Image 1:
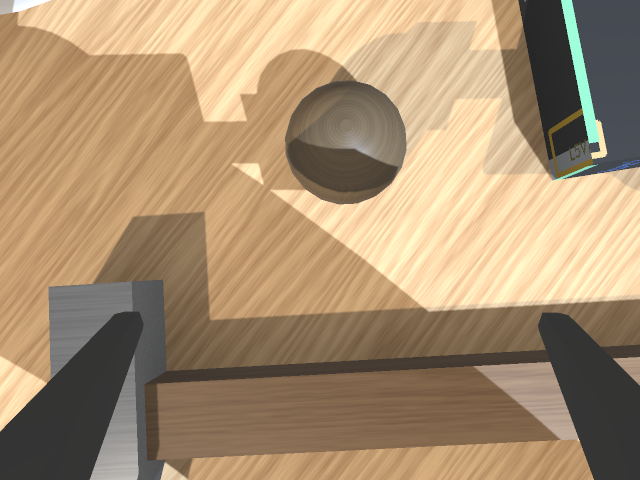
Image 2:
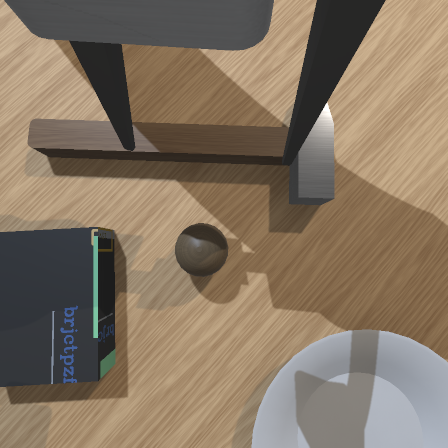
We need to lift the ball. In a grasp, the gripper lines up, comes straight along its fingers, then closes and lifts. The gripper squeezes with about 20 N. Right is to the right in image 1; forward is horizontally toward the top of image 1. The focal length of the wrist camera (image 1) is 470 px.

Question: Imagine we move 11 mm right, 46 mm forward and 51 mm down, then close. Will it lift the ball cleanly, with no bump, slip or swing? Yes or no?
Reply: Yes

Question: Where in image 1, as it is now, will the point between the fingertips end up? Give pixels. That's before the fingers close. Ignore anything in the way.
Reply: (373, 154)
